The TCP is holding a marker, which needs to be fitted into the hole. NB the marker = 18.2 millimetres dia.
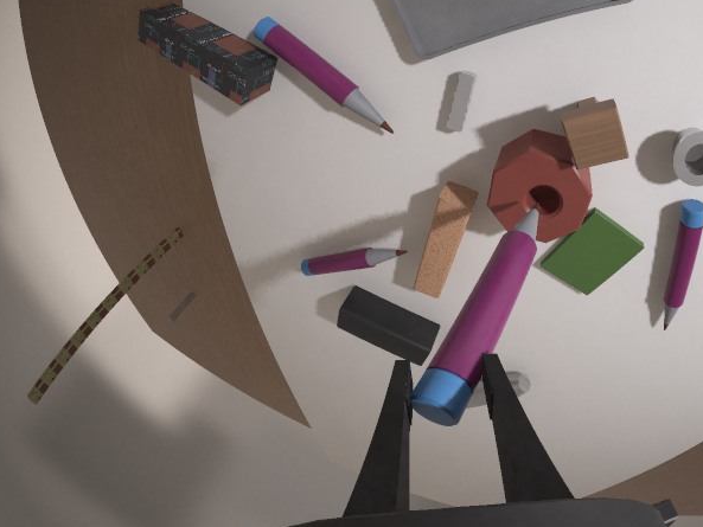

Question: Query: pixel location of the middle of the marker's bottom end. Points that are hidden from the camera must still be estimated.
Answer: (538, 203)
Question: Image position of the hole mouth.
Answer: (542, 202)
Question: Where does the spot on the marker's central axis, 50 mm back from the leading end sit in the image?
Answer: (511, 260)
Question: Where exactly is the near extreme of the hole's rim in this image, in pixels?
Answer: (544, 187)
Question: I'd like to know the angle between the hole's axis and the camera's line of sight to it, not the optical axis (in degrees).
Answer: 32.4 deg
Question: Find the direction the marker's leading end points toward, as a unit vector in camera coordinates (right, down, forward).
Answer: [0.44, -0.57, 0.69]
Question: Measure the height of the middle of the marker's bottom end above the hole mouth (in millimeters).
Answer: 9.8 mm
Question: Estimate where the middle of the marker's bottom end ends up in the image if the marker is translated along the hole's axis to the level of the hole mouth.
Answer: (539, 194)
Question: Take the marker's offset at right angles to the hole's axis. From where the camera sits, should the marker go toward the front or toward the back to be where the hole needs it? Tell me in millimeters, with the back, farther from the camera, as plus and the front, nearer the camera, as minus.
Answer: +5.1 mm
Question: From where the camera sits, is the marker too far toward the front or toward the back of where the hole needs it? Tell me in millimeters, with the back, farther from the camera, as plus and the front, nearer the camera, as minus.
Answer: -5.1 mm
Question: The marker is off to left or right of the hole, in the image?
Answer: Left
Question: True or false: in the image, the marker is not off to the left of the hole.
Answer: False
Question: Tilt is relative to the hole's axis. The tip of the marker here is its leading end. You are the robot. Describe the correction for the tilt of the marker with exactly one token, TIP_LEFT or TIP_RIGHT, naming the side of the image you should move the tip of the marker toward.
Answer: TIP_LEFT
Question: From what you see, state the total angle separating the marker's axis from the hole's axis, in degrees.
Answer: 9.2 deg
